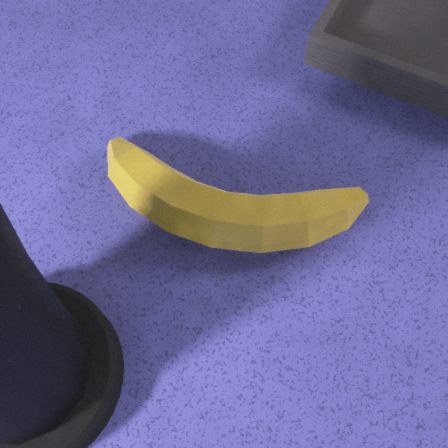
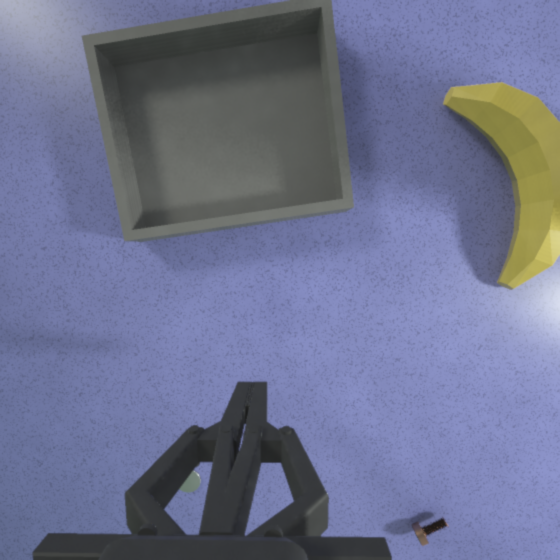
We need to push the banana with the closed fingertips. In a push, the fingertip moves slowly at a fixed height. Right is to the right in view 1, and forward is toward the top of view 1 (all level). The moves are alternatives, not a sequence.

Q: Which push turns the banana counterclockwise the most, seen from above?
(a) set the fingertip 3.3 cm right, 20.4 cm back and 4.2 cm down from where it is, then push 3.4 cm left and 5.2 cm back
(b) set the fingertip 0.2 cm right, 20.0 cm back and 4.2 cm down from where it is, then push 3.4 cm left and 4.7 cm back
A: (b)

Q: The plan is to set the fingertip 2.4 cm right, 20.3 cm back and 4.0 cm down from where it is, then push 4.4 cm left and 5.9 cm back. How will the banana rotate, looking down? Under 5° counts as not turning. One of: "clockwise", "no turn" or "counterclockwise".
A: counterclockwise

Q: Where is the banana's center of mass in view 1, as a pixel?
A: [223, 205]
